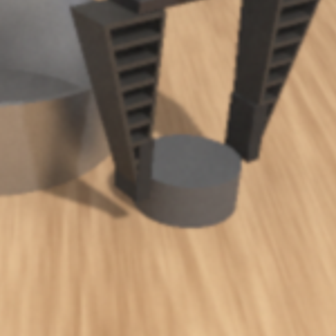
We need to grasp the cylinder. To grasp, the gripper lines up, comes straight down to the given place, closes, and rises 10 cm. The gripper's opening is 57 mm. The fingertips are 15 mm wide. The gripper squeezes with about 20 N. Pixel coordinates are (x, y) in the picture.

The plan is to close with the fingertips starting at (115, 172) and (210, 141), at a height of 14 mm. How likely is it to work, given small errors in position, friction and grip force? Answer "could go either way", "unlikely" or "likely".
could go either way
